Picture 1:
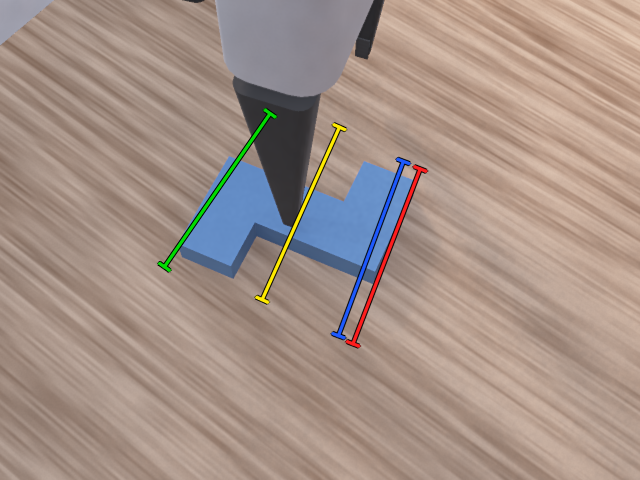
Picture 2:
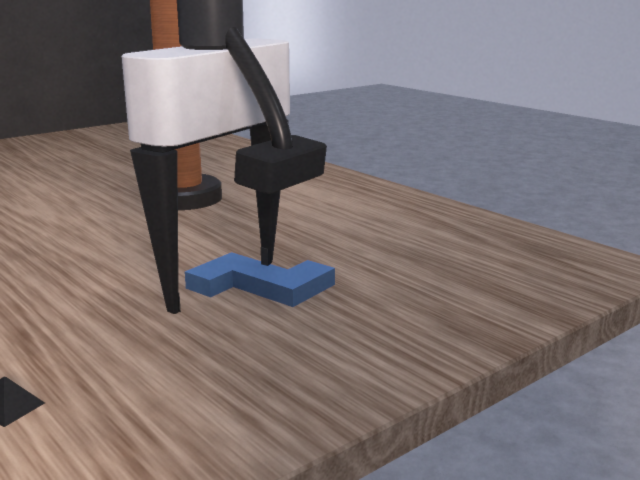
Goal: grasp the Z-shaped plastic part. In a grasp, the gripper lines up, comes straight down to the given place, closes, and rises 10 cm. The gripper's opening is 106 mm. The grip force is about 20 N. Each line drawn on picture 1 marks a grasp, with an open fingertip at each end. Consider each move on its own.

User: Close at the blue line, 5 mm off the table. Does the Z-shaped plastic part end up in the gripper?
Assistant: Yes

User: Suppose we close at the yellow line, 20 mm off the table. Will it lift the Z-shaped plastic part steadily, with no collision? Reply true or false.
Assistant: false

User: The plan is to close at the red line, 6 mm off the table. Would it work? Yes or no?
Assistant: No
